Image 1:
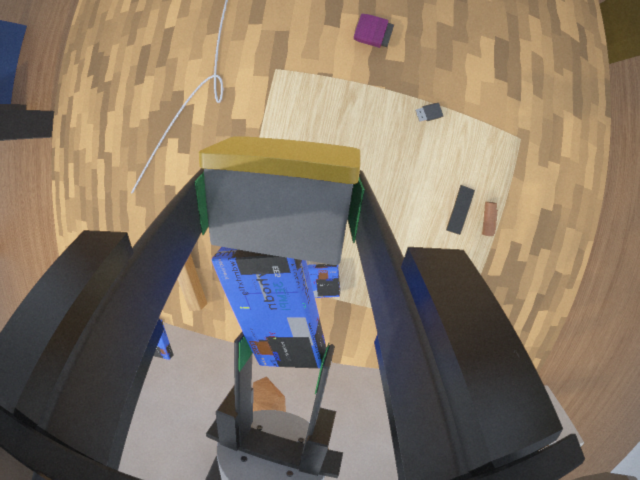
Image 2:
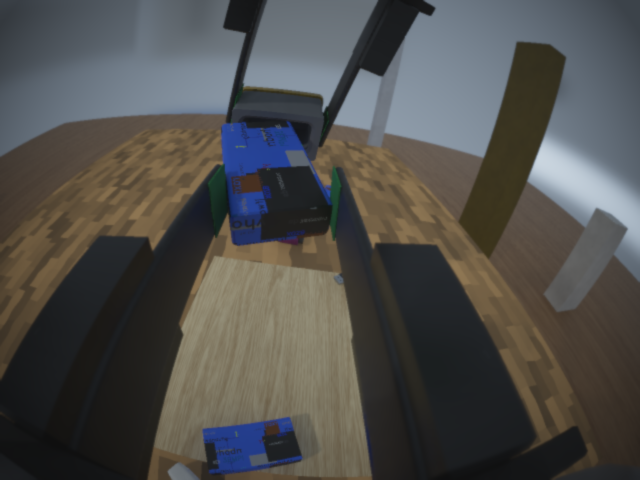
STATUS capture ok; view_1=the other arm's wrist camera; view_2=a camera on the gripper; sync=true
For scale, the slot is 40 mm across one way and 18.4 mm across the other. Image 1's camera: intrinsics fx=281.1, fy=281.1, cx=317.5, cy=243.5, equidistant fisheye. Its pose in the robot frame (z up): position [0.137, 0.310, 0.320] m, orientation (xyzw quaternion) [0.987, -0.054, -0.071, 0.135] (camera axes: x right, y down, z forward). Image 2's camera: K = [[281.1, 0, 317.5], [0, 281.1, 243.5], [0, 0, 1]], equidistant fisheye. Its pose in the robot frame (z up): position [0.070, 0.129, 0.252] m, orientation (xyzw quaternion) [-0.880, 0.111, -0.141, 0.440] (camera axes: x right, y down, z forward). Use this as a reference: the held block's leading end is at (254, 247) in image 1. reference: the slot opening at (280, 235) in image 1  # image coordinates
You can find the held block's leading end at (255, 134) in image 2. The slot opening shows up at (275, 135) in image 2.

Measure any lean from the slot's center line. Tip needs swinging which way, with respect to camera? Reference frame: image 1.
Toward the camera.

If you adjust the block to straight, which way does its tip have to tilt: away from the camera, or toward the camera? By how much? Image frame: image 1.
Toward the camera, 6 degrees

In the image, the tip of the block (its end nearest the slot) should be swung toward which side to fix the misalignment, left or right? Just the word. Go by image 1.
right

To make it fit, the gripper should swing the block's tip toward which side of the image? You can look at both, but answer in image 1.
Right

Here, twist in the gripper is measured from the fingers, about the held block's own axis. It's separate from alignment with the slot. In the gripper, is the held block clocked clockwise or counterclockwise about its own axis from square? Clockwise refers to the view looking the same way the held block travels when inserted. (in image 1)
Clockwise

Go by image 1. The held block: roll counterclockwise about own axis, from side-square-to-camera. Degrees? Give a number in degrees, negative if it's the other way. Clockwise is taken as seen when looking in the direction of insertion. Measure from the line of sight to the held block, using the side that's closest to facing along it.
28

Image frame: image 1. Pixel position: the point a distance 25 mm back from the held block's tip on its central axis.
(269, 293)

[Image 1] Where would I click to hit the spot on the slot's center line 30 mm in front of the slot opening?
(279, 290)

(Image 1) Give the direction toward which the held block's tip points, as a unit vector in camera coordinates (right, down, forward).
[-0.17, -0.87, -0.46]

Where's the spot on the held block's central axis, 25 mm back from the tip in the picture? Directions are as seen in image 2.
(262, 158)

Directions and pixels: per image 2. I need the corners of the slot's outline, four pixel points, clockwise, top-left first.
(241, 118), (312, 125), (307, 152), (240, 145)

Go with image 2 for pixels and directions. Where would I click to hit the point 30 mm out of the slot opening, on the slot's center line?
(270, 164)

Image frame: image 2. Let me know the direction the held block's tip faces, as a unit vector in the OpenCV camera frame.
[-0.30, -0.75, 0.59]

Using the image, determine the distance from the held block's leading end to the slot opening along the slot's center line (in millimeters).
6

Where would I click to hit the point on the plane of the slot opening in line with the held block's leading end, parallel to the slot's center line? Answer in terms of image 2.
(257, 129)

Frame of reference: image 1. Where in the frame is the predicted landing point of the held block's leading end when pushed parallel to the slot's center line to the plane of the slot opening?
(254, 234)

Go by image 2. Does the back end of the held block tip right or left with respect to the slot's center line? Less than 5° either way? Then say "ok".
Right

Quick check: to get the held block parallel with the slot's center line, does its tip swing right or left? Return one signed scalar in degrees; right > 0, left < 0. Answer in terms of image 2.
15
